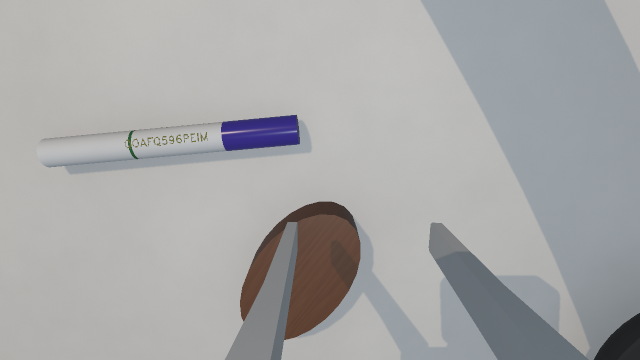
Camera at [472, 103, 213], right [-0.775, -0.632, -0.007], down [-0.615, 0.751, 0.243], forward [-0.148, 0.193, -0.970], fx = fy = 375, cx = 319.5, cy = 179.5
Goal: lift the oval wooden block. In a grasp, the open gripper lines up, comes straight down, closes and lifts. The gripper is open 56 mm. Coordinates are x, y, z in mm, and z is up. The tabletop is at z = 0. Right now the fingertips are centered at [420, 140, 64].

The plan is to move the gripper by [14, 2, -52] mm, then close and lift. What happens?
The fingers miss it, and close on air.

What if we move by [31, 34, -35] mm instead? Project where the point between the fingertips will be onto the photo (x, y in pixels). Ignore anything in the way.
[268, 221]

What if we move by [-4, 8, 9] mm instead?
[360, 263]

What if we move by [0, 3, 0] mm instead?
[359, 240]

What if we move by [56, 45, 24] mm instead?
[173, 259]
